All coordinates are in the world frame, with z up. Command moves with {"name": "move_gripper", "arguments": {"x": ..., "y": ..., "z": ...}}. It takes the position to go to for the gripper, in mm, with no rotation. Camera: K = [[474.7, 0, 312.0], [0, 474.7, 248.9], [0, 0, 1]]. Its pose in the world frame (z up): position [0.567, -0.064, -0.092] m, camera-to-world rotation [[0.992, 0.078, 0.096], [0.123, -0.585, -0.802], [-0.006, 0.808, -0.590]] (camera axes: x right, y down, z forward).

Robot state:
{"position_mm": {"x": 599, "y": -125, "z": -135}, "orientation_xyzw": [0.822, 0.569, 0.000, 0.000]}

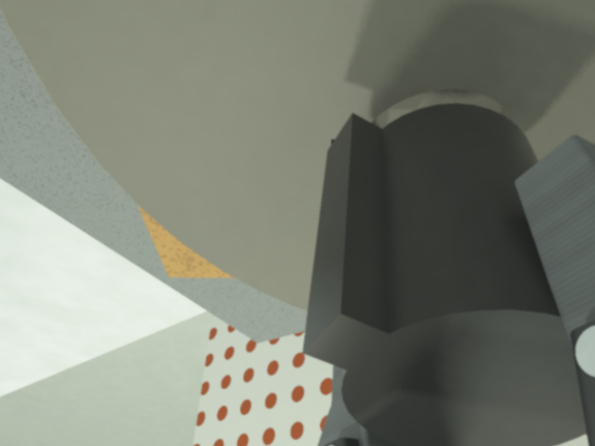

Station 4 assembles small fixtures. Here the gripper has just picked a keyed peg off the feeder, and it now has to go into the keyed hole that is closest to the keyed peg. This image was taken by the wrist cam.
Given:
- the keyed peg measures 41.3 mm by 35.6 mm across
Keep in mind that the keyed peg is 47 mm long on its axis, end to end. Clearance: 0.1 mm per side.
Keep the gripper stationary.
{"name": "move_gripper", "arguments": {"x": 599, "y": -125, "z": -135}}
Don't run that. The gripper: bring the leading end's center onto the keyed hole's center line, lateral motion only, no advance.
{"name": "move_gripper", "arguments": {"x": 602, "y": -131, "z": -135}}
